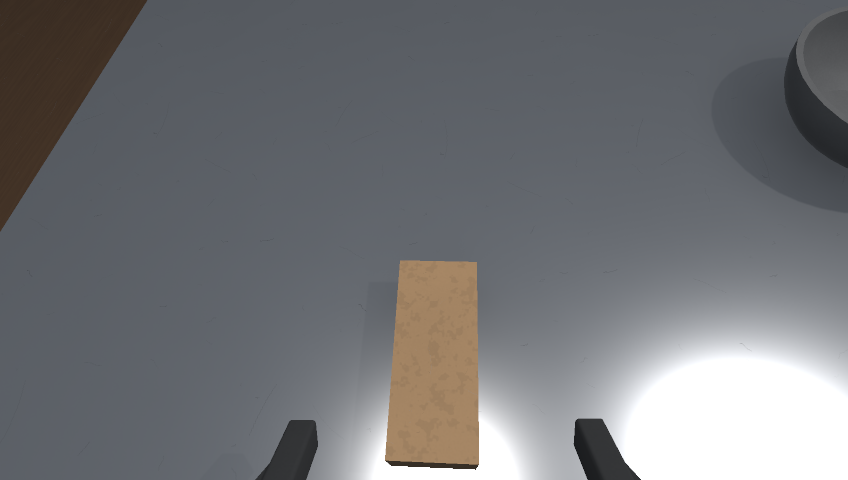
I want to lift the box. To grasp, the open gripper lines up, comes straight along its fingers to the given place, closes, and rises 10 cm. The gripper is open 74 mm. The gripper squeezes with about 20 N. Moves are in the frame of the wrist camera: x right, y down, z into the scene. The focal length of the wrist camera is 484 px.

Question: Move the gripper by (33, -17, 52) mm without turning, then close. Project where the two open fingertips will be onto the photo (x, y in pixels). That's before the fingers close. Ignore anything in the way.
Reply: (429, 338) and (618, 336)

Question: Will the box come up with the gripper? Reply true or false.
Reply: false

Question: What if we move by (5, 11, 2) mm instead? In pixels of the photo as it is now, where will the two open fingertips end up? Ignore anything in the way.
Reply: (335, 468) and (587, 468)

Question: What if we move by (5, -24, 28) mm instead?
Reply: (350, 332) and (564, 329)
